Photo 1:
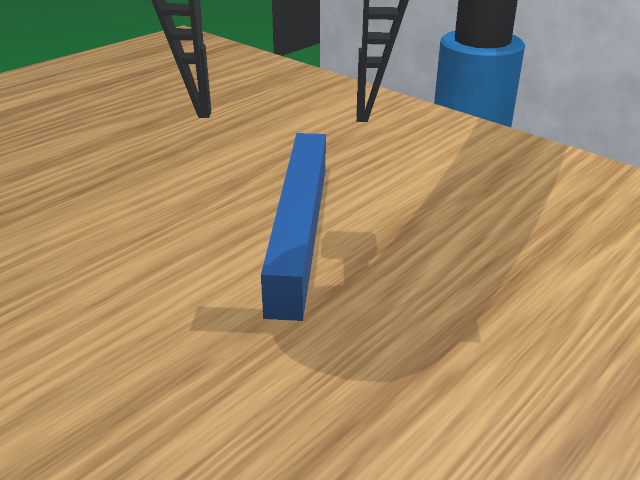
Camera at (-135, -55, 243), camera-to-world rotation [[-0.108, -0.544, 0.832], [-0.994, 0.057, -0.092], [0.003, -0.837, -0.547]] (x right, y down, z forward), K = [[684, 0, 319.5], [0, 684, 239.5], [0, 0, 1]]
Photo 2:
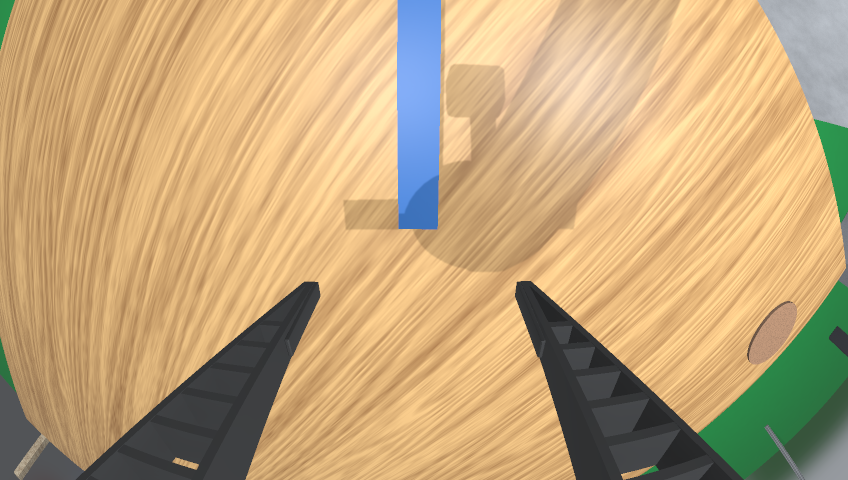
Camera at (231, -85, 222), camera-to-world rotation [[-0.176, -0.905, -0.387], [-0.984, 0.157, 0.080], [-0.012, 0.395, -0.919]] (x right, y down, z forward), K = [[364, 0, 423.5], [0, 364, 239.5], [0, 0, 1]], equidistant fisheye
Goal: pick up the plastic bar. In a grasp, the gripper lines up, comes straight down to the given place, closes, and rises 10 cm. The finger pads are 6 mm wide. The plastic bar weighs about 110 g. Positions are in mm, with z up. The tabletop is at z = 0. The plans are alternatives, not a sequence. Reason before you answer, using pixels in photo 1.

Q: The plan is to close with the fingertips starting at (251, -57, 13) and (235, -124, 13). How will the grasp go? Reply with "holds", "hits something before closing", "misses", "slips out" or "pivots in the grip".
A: Open fingertips: (258, 213) and (363, 220)
Their height above the table: 13 mm
Way in: clear.
The fingers overlap it by 17 mm from their tips.
Width at the pads: 21 mm
Once gripped, the pads press on it head-on.
Weight: about 110 g
Center of mass: (299, 212), 1 mm horizontally from the middle of where it's gripped
The pads can hold that.
Answer: holds

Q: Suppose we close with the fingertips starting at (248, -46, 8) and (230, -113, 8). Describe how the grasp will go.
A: Open fingertips: (242, 223) and (347, 232)
Their height above the table: 8 mm
Way in: clear.
The fingers overlap it by 22 mm from their tips.
Width at the pads: 22 mm
Once gripped, the pads press on it head-on.
Weight: about 110 g
Center of mass: (299, 212), 7 mm horizontally from the middle of where it's gripped
The pads can hold that.
Answer: It's held firmly, and lifts cleanly.

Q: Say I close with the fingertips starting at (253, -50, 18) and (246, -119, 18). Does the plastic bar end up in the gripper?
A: Open fingertips: (247, 205) and (353, 205)
Their height above the table: 18 mm
Way in: clear.
The fingers overlap it by 12 mm from their tips.
Width at the pads: 22 mm
Once gripped, the pads press on it about 5° from head-on.
Weight: about 110 g
Center of mass: (299, 212), 4 mm horizontally from the middle of where it's gripped
The pads can hold that.
Answer: Yes.
